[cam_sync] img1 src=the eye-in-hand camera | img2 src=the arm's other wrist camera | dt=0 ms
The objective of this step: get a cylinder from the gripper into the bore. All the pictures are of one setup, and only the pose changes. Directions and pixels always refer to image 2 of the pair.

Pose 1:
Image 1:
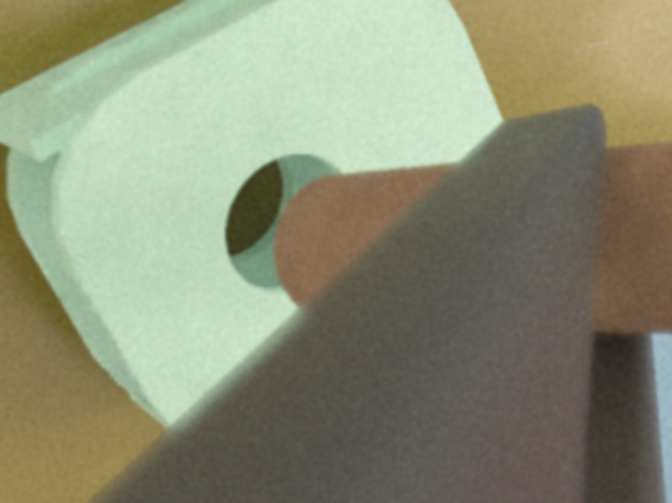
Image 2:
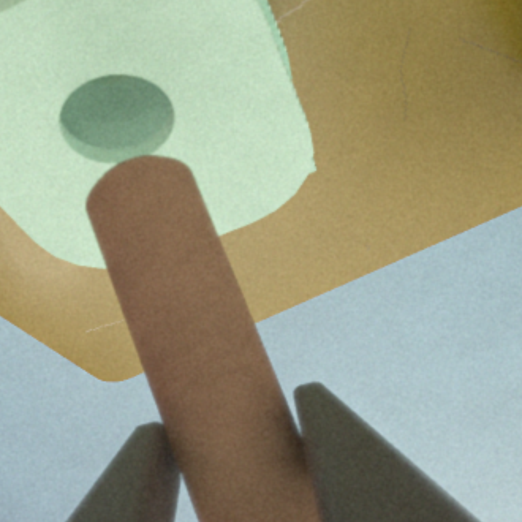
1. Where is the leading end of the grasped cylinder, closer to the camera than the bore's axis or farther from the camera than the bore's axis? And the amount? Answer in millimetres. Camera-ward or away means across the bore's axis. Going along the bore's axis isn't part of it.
4 mm closer
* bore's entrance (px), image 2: [117, 121]

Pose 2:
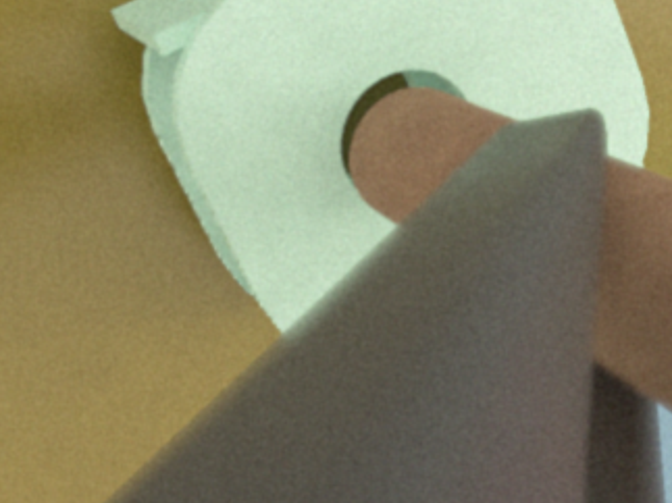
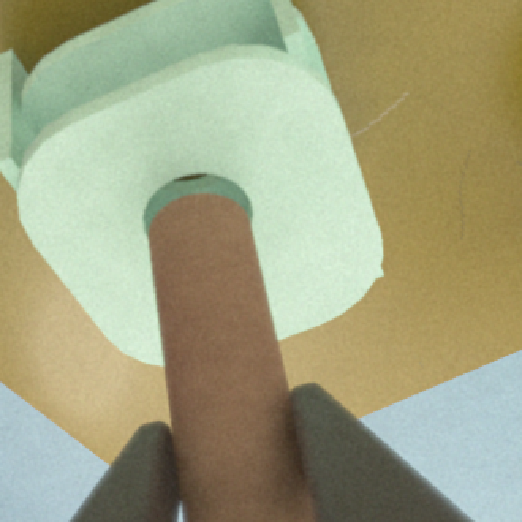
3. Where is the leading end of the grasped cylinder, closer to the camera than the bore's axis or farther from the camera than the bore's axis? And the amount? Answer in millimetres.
2 mm closer
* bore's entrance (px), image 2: [198, 219]
